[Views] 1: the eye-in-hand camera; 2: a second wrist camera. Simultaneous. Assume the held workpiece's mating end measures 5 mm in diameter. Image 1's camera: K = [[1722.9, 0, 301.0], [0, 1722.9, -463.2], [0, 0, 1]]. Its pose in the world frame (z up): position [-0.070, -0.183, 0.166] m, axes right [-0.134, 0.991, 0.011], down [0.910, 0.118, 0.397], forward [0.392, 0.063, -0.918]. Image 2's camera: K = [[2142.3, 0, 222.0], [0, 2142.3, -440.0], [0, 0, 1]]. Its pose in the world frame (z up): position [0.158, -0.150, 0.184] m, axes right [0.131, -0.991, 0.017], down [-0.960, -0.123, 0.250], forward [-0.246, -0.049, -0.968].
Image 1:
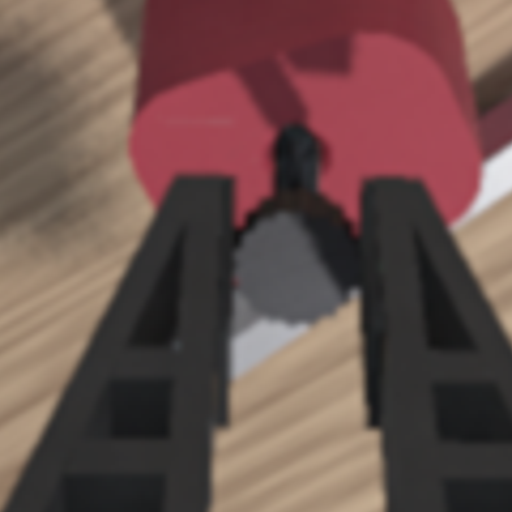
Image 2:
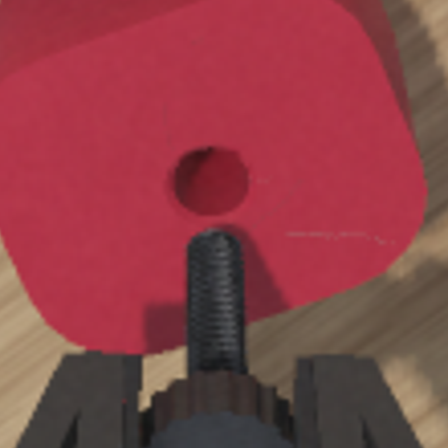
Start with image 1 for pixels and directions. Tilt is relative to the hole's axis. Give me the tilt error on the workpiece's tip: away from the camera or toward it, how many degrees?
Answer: Away from the camera, 12°

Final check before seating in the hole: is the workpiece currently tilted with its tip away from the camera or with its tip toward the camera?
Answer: It is tilted with its tip 12° away from the camera.

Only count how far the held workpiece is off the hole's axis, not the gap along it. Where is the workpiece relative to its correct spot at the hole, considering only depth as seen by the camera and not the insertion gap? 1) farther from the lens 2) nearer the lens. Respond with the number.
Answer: 2

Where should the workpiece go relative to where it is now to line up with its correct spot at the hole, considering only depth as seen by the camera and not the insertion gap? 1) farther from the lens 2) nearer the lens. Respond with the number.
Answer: 1

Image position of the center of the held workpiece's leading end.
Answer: (295, 142)

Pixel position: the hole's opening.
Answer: (297, 156)

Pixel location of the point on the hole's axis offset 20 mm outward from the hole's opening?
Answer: (299, 306)

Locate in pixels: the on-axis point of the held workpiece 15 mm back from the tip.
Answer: (296, 225)

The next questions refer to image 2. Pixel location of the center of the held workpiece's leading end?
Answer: (214, 249)

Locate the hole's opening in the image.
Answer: (211, 186)

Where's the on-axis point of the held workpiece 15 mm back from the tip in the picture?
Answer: (216, 393)

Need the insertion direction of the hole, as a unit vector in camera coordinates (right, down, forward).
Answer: [-0.02, -0.25, 0.97]

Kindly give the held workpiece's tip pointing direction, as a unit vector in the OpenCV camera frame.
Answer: [-0.02, -0.45, 0.89]

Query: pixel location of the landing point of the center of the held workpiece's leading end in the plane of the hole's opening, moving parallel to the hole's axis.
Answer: (213, 232)

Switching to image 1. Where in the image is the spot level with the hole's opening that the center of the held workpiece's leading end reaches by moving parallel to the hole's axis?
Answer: (295, 124)

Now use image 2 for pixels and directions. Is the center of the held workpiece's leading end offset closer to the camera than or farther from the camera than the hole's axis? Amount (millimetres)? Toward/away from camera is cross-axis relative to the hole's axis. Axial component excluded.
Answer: 4.4 mm farther

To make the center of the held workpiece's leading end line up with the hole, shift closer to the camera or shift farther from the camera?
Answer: Closer
